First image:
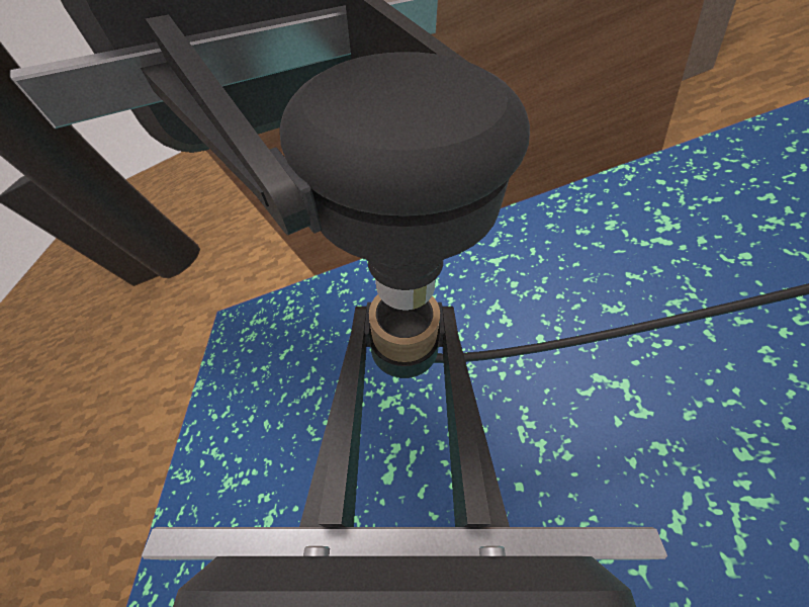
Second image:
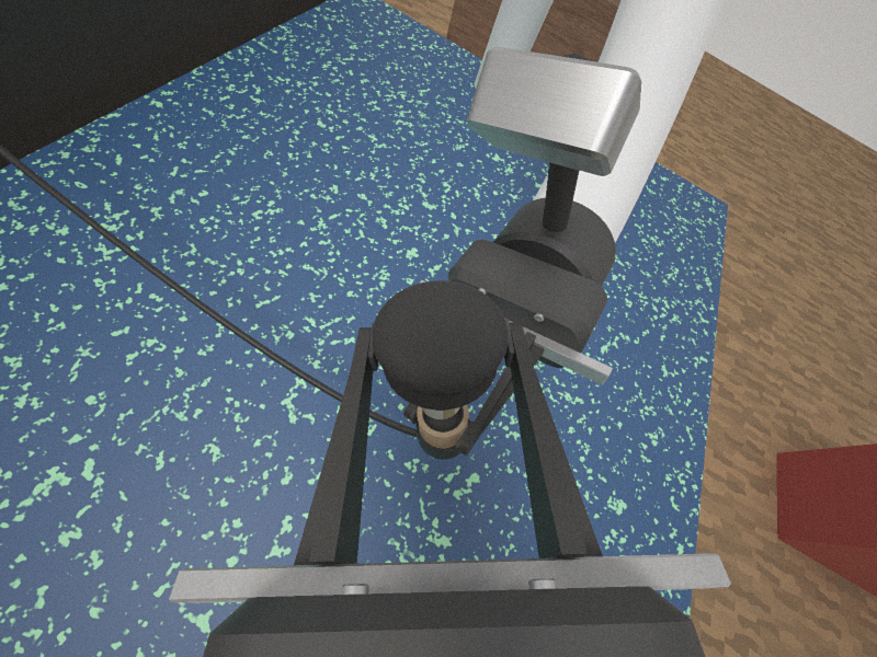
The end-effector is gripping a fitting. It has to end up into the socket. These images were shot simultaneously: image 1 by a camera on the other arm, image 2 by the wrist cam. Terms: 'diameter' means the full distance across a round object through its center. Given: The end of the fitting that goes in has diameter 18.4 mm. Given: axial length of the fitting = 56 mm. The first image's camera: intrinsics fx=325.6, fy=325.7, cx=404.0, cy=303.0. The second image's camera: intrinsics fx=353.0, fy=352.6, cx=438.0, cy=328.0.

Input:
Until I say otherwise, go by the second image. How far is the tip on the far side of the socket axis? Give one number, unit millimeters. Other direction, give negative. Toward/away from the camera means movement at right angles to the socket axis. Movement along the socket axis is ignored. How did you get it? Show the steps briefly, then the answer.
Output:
The second image: tip at (440, 401), socket at (442, 412)
The first image: tip at (405, 286), socket at (404, 312)
Let g be the gap along the axis, d the offset away from the second image's camera, and s the offset to the right in the second image
s ≈ -1.0 mm
In the second image it looks 4.9 mm out along the axis: 0.43 g + 0.9 d + 0.01 s = 4.9
In the first image it looks 8.1 mm out along the axis: 0.54 g - 0.7 d - 0.48 s = 8.1
Solving: g = 13.1 mm, d = -0.8 mm
=> -0.8
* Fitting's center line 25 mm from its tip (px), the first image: (405, 227)
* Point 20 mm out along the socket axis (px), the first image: (404, 276)
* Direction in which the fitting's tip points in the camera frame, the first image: [0.01, 0.56, 0.83]
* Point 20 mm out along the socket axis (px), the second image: (442, 392)
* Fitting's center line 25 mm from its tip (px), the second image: (440, 371)
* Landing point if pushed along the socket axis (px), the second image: (440, 413)
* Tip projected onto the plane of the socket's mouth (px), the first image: (405, 309)
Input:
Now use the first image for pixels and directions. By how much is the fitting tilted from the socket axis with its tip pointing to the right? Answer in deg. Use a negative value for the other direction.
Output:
0
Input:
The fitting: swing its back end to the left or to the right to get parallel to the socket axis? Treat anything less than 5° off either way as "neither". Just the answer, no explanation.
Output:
neither
